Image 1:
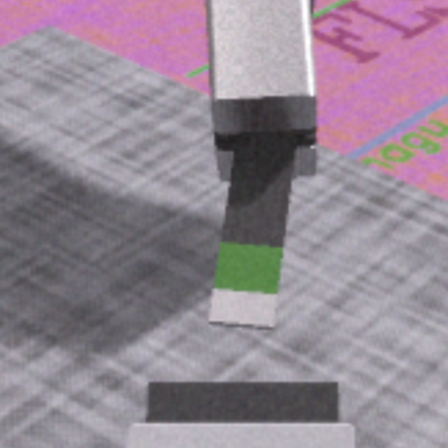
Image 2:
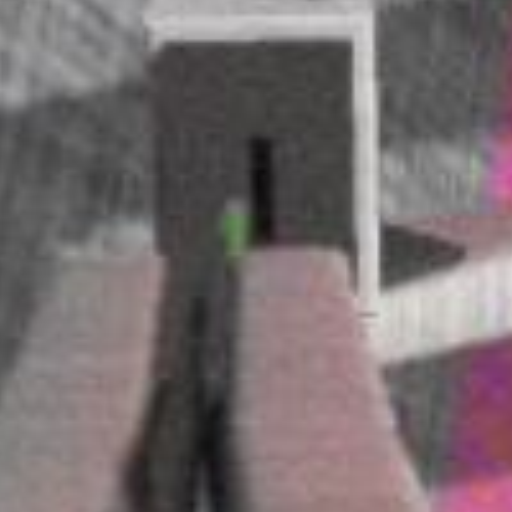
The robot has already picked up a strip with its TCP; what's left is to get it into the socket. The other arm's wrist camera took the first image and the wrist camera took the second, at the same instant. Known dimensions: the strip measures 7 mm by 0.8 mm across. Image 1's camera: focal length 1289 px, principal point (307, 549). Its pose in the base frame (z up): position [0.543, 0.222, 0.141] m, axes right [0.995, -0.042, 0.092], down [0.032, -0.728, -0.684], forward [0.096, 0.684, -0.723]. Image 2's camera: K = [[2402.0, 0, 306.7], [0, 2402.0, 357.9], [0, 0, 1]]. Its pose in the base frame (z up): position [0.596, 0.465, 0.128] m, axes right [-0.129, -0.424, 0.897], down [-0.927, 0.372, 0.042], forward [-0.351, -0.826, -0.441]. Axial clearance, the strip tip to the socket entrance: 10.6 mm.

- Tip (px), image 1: (241, 325)
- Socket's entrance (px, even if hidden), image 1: (246, 409)
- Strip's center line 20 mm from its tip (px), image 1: (262, 172)
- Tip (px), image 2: (237, 253)
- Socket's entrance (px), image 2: (261, 194)
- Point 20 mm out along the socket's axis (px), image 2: (252, 289)
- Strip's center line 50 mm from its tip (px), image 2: (169, 495)
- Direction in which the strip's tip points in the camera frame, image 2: [0.03, -0.26, 0.97]
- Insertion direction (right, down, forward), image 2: [0.01, -0.36, 0.93]
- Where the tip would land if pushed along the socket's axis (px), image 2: (243, 205)
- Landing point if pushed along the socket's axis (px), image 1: (239, 414)
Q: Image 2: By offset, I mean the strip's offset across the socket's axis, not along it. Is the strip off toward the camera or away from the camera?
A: away from the camera
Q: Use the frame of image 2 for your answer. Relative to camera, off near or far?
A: Far
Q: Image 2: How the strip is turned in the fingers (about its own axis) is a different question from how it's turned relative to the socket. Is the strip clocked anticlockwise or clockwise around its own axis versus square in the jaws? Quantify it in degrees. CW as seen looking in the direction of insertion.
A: Clockwise, 0.2°
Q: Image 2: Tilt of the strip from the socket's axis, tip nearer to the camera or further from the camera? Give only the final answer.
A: Further
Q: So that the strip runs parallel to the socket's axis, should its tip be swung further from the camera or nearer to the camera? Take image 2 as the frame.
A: Nearer
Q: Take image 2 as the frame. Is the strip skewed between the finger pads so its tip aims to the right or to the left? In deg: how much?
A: Right, 1.8°
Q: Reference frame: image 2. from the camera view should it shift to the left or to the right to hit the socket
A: to the right
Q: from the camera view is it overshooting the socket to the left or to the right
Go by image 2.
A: to the left
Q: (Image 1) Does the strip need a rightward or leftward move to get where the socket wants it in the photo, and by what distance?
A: Rightward, 0.7 mm
